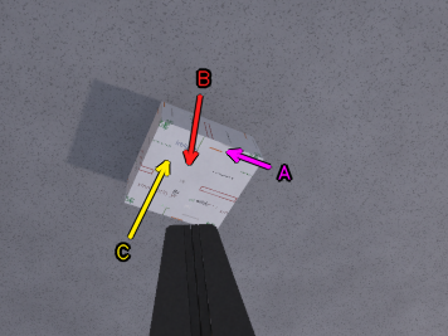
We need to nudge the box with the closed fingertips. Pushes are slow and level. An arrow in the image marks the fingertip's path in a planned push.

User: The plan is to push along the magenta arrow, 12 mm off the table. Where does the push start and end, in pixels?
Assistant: From (269, 166) to (229, 152)

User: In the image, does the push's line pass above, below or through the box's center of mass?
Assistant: Above it

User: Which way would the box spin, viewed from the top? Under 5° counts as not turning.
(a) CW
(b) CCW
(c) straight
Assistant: b
